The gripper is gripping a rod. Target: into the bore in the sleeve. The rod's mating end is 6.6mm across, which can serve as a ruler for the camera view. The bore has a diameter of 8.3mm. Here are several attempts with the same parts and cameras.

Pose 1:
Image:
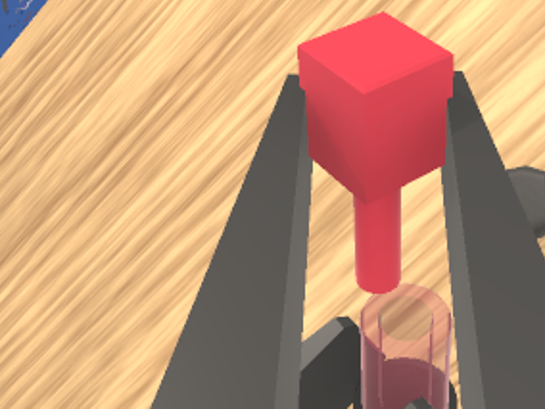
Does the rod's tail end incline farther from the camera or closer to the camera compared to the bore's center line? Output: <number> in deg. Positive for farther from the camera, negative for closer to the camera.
+4
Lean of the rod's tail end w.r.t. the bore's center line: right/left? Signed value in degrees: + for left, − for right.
0
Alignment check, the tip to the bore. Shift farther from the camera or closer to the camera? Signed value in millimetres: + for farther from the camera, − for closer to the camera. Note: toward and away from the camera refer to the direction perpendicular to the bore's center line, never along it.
+2
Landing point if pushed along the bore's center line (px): [378, 328]
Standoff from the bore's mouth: 10 mm

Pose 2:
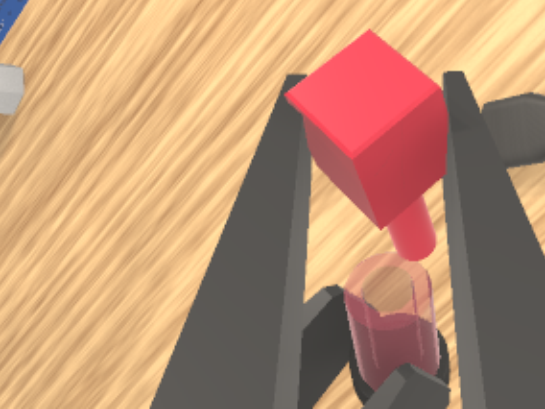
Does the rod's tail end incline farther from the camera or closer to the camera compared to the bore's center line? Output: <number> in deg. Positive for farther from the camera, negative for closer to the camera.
-7
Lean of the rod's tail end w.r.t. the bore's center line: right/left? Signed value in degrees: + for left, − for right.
+7
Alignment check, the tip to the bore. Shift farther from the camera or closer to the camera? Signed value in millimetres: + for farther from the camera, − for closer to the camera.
-1
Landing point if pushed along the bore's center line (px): [420, 278]
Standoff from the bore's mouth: 9 mm

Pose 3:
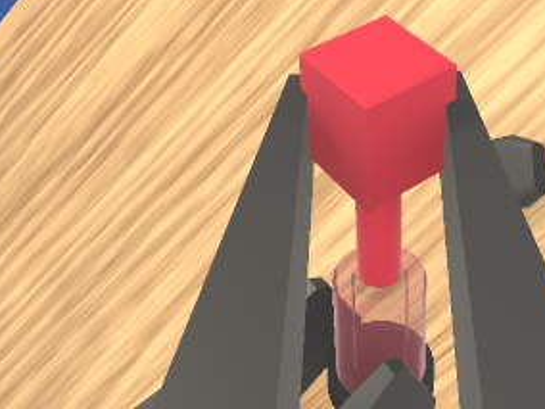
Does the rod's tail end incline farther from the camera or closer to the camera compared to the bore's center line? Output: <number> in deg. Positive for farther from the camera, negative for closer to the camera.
0
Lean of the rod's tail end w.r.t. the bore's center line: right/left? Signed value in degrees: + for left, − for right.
0
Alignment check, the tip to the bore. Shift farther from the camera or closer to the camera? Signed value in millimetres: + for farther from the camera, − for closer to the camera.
0
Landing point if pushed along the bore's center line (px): [379, 277]
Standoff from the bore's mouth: 1 mm

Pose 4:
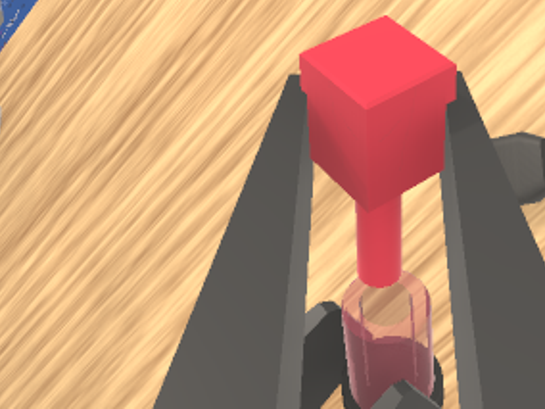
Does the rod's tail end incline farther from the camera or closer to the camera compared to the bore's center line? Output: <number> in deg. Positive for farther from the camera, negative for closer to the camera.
+2
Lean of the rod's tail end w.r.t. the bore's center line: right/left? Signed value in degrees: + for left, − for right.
-3
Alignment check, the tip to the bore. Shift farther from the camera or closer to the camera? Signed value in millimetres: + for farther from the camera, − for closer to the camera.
+2
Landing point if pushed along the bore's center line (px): [383, 316]
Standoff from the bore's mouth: 10 mm

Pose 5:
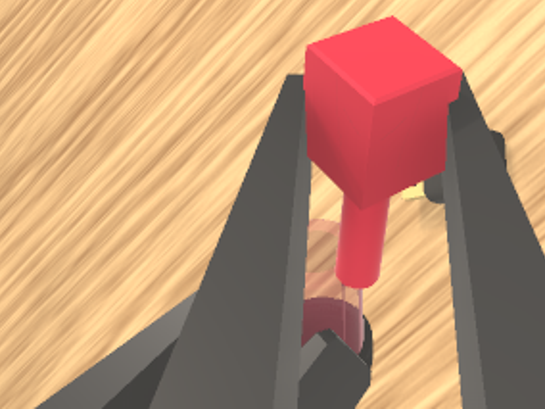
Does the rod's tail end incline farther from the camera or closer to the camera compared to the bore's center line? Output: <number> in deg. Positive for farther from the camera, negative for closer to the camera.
0
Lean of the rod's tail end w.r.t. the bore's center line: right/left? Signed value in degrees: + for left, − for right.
-6
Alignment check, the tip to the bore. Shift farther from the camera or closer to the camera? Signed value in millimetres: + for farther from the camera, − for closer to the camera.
+5
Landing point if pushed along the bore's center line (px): [357, 277]
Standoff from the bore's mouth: 0 mm

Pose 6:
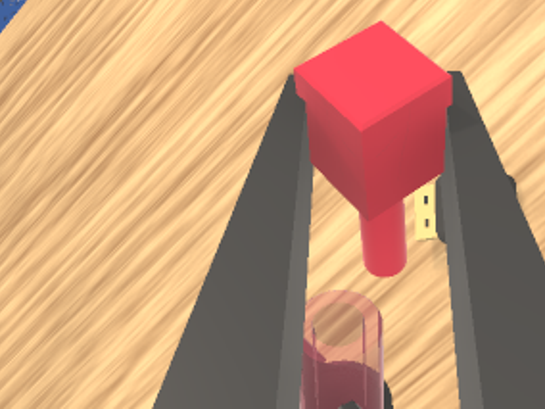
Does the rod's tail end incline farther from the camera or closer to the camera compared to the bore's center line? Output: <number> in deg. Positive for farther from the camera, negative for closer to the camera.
-6
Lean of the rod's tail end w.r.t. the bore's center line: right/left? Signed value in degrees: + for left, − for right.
+2
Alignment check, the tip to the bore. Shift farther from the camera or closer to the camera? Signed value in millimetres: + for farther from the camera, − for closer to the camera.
0
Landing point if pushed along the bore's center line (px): [385, 321]
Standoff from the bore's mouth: 13 mm

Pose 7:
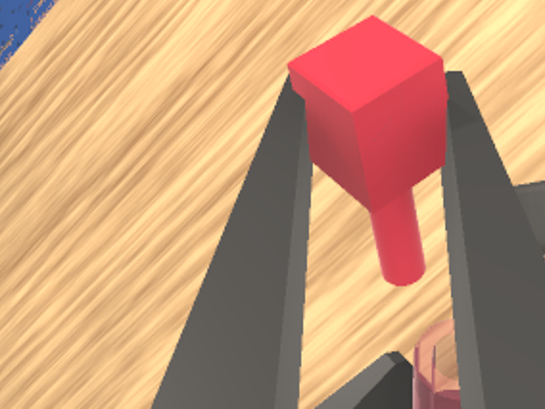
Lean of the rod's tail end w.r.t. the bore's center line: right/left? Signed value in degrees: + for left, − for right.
+8
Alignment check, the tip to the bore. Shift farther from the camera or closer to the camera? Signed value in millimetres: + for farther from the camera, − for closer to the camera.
-5
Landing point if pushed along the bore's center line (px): [403, 326]
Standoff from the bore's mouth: 12 mm
